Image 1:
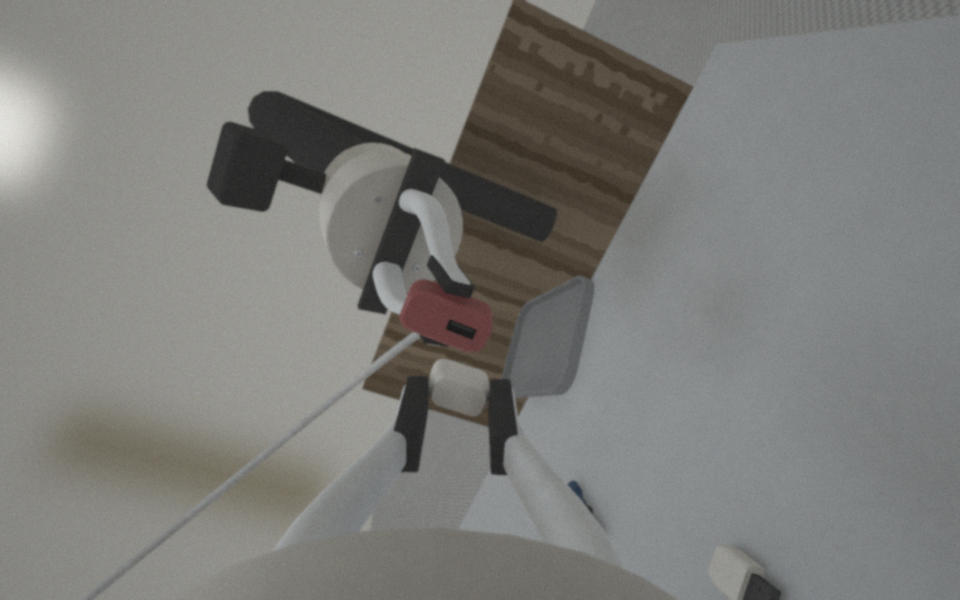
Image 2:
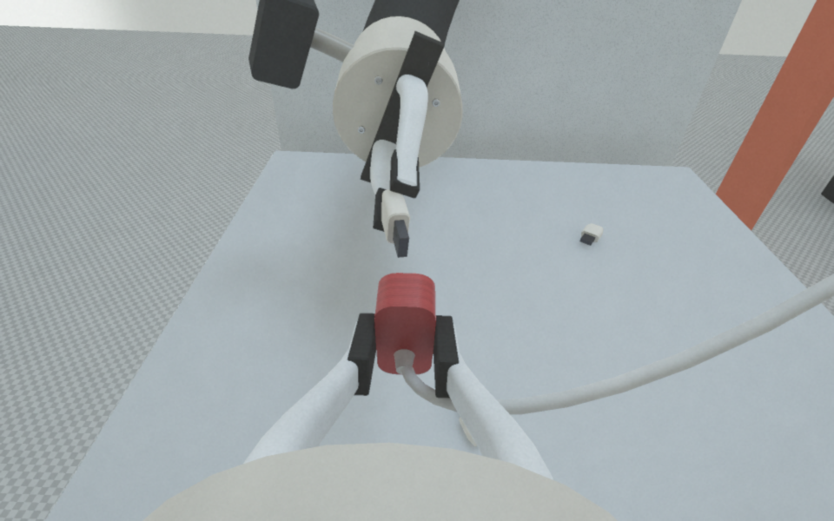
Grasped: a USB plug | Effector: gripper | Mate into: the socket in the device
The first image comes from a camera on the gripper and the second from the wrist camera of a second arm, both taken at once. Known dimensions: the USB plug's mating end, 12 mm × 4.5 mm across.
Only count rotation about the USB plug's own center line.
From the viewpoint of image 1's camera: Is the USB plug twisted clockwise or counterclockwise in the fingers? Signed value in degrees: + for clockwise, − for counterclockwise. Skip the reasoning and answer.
16.7
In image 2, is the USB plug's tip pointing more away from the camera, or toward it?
Toward
